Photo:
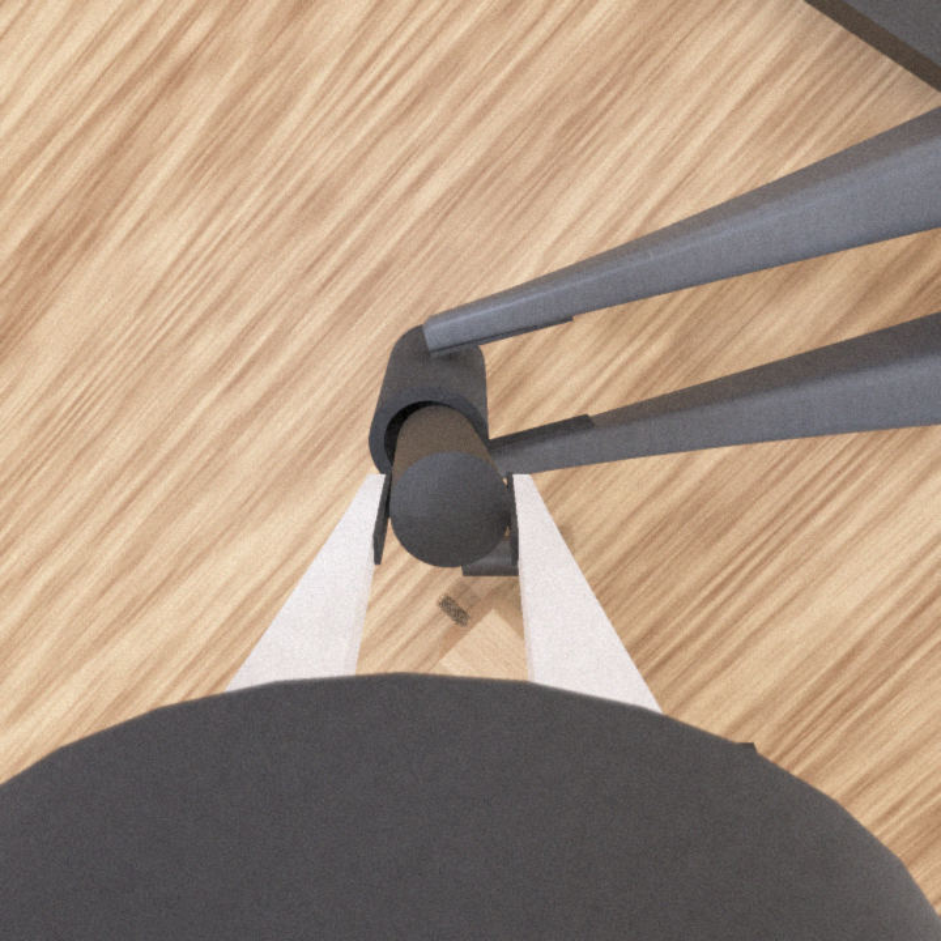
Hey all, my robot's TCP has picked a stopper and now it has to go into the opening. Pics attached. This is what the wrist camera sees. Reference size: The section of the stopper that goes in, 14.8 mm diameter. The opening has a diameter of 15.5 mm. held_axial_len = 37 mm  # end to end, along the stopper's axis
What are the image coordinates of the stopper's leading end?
(436, 444)

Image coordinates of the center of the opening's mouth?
(428, 443)

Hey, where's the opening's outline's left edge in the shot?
(384, 438)

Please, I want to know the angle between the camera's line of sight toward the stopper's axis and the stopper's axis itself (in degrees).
14°

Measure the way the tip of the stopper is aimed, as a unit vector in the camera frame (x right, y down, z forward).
[-0.08, -0.26, 0.96]

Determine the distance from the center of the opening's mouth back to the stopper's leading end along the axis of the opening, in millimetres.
3.4 mm

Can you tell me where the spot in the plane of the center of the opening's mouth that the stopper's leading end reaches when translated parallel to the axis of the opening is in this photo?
(437, 436)

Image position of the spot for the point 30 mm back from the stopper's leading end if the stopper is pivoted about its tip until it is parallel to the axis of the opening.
(429, 528)

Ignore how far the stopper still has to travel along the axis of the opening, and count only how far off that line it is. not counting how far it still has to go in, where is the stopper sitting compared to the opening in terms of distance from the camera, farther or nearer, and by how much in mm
nearer, 1.3 mm

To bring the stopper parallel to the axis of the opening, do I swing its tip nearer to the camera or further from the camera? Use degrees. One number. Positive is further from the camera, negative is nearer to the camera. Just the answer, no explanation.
-10

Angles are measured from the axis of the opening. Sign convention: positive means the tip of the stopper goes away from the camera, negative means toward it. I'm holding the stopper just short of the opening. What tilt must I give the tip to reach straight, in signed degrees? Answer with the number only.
-10

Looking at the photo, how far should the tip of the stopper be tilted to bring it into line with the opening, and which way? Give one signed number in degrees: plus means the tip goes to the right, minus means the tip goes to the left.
4°

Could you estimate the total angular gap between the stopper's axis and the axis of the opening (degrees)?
10°
